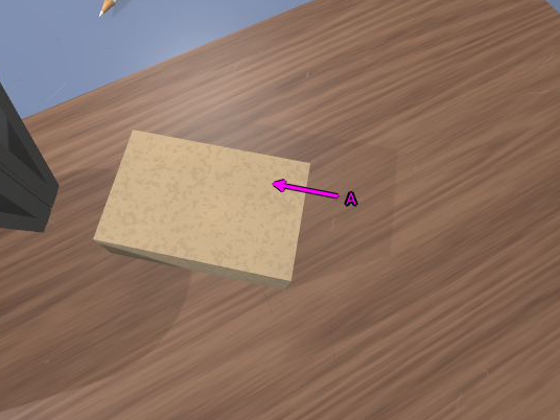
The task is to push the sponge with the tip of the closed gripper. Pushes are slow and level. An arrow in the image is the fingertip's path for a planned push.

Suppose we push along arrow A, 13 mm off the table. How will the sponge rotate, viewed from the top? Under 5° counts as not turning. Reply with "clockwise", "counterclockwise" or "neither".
counterclockwise
